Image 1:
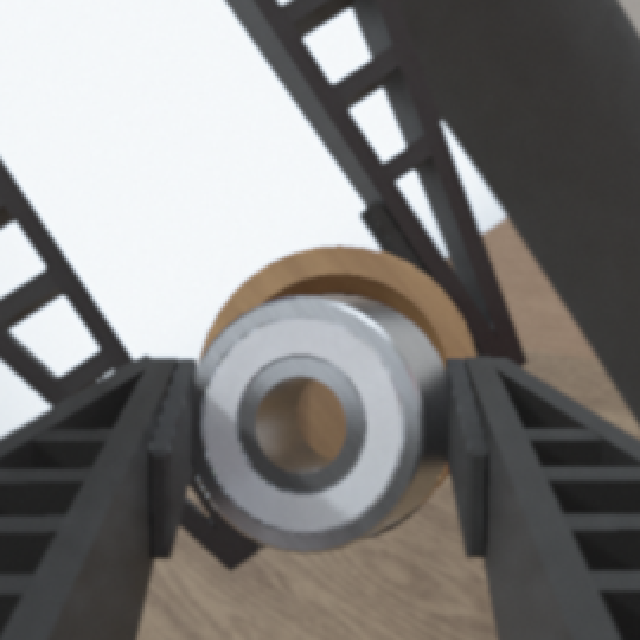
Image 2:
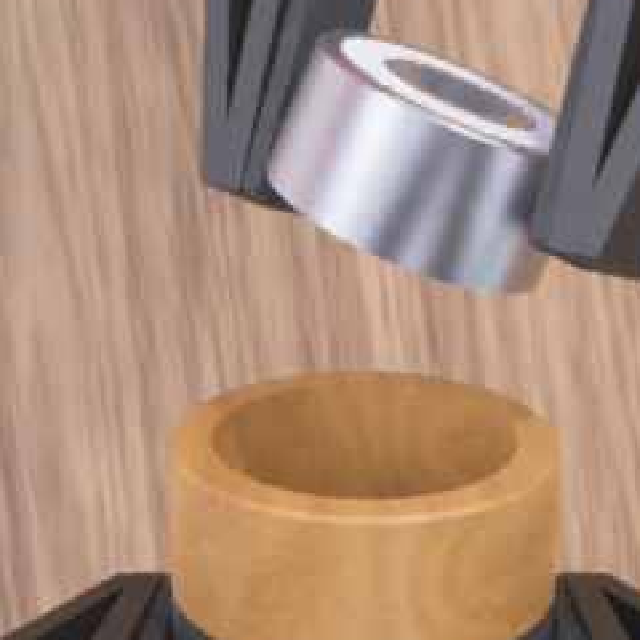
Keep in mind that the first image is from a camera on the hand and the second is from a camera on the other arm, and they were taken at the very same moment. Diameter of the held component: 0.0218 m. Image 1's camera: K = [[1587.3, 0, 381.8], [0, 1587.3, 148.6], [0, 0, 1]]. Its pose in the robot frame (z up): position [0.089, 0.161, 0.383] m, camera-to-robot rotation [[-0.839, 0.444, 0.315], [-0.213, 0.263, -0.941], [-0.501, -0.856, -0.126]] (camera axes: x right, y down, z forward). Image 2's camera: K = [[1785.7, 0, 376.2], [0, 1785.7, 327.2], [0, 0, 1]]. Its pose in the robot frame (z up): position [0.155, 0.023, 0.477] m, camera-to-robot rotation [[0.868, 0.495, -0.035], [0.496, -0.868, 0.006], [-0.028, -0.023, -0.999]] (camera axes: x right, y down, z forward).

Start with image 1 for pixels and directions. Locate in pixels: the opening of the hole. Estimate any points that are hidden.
[338, 383]

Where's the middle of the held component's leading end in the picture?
[339, 414]

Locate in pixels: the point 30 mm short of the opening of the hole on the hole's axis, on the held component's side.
[337, 336]

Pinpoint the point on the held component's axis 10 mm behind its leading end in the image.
[302, 424]

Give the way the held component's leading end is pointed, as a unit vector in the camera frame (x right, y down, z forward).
[0.30, 0.08, 0.95]

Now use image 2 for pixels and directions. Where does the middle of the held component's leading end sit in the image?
[403, 221]

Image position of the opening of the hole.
[365, 436]

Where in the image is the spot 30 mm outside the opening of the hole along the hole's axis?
[370, 29]

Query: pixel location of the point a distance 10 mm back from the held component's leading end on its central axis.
[458, 97]

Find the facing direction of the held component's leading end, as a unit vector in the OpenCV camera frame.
[-0.38, 0.86, 0.33]

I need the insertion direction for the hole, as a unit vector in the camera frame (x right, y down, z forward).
[-0.01, 0.95, 0.32]

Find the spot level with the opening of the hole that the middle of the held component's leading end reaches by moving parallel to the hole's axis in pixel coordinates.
[400, 416]

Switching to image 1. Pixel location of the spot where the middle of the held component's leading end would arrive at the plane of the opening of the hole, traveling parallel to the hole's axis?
[339, 431]

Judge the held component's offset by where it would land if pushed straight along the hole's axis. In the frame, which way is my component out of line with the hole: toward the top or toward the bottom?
bottom

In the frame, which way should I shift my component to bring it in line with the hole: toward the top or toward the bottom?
top

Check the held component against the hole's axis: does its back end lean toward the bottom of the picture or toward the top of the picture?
Down

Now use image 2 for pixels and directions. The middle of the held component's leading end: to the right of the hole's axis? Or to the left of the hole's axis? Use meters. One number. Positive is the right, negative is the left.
0.0026
